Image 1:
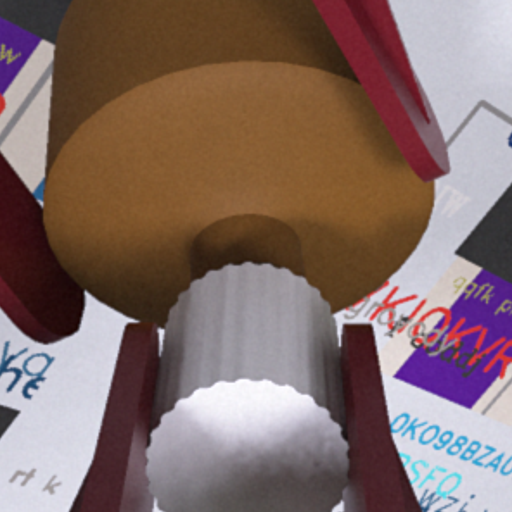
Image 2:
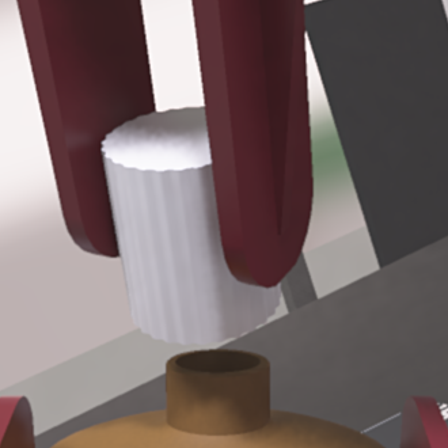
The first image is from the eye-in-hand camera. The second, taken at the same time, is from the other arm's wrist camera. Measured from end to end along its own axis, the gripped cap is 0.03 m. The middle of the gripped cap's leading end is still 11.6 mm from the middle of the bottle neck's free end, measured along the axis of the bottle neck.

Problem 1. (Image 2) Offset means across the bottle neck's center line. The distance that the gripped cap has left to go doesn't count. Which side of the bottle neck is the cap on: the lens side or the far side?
the lens side
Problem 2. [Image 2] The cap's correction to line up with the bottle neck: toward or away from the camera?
Away
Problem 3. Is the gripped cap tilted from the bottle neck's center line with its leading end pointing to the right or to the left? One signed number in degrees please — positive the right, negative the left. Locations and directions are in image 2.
6
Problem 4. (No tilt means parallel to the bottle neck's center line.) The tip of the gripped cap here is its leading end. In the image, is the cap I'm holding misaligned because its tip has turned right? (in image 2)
Yes
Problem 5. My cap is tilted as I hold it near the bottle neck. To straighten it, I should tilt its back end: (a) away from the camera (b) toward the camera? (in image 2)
a
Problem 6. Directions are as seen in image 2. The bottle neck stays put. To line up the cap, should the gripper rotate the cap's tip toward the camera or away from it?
Rotate the tip 21° toward the camera.
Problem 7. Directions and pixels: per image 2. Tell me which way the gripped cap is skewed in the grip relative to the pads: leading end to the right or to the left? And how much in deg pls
0°
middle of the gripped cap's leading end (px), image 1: [251, 340]
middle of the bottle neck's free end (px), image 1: [250, 302]
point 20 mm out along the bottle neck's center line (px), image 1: [260, 409]
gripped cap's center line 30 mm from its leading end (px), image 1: [247, 466]
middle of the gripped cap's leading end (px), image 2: [205, 301]
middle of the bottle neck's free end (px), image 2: [218, 361]
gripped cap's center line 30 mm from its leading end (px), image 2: [184, 136]
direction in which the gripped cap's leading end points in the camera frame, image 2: [0.09, 0.89, 0.45]
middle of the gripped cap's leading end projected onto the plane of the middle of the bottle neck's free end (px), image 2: [205, 368]
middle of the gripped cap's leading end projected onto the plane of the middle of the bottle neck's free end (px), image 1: [245, 279]
